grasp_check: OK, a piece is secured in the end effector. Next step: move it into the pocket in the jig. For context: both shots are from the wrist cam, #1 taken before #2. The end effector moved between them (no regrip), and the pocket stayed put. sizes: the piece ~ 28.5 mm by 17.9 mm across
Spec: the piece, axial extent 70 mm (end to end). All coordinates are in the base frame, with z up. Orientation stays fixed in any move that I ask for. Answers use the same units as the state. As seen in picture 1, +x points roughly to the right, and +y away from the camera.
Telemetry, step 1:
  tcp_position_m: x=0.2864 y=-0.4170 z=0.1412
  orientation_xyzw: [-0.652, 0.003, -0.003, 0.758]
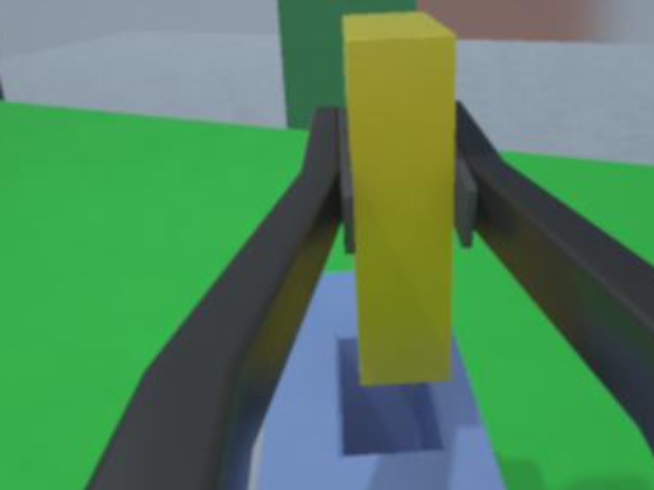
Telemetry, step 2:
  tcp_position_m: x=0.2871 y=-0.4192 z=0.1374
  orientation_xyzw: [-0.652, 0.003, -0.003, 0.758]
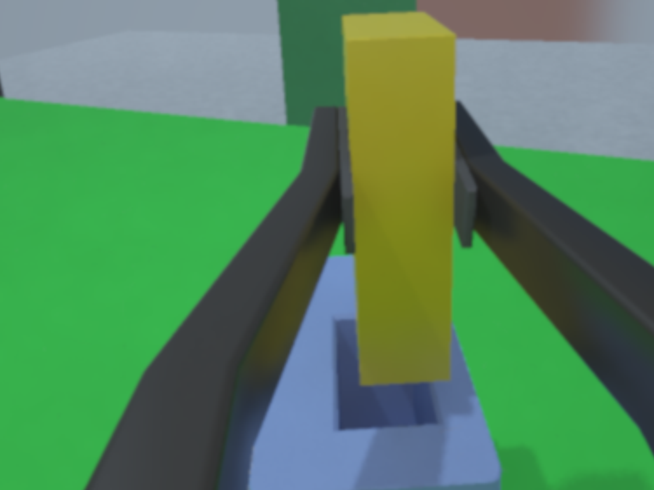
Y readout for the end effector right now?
-0.4192
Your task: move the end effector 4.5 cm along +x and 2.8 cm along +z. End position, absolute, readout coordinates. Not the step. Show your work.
Now at x=0.2871 y=-0.4192 z=0.1374
Move by x=0.0450 y=0.0000 z=0.0280
x: 0.2871 + 0.0450 = 0.3321
y: -0.4192 + 0.0000 = -0.4192
z: 0.1374 + 0.0280 = 0.1654
Final answer: x=0.3321 y=-0.4192 z=0.1654
